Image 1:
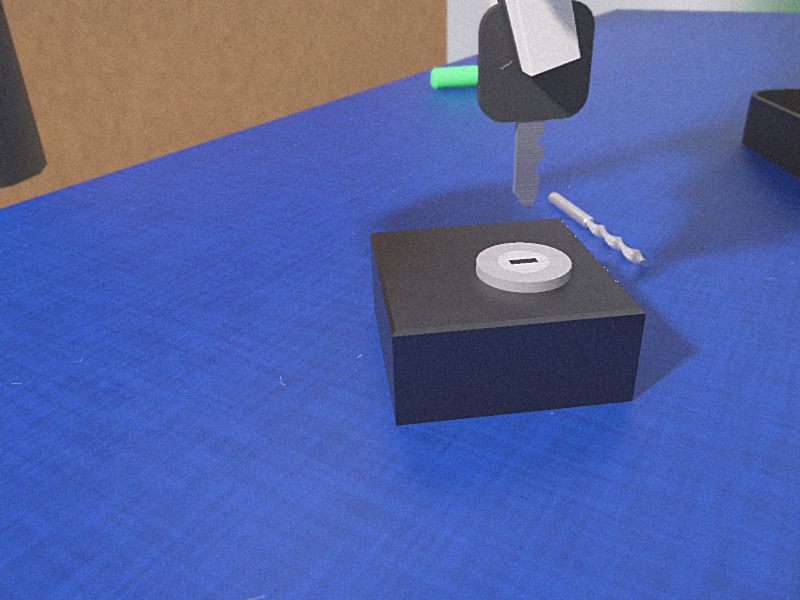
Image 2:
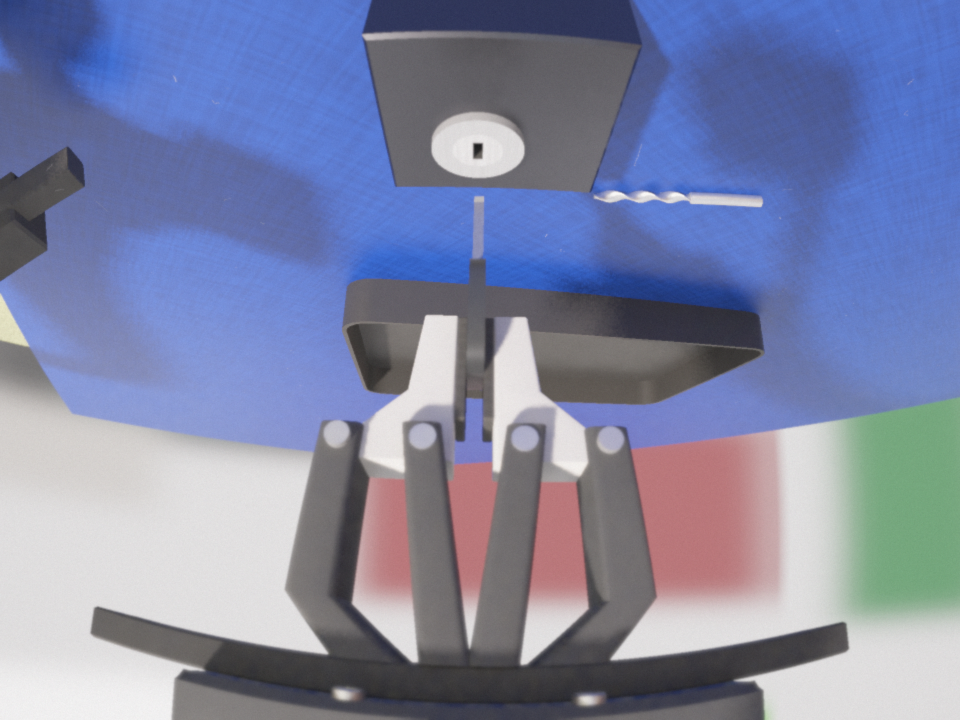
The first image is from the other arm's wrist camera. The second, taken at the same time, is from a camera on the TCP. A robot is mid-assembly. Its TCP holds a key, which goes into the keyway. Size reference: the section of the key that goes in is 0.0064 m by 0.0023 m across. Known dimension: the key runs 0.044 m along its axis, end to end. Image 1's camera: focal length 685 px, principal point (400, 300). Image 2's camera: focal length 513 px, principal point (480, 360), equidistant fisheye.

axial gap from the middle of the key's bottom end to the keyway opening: 14.5 mm
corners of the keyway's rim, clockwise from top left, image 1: (508, 260), (535, 257), (538, 262), (511, 264)
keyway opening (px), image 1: (523, 261)
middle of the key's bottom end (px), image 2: (479, 198)
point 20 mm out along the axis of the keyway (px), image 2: (476, 218)
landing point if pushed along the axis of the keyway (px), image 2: (480, 151)
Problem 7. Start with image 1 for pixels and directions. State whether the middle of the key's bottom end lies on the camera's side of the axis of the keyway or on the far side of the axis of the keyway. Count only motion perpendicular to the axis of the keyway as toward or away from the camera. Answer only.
far side
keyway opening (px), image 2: (477, 151)
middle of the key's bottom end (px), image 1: (526, 204)
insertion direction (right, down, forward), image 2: [0.02, -0.96, 0.27]
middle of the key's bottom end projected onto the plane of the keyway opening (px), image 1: (523, 260)
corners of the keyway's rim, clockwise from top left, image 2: (472, 142), (483, 142), (483, 159), (472, 159)
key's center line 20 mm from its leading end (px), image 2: (477, 275)
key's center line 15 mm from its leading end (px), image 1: (530, 140)
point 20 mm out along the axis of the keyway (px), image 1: (527, 182)
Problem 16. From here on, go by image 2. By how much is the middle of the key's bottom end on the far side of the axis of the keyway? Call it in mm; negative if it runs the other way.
0.2
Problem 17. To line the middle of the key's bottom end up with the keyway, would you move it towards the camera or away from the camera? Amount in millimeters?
0.2 mm towards
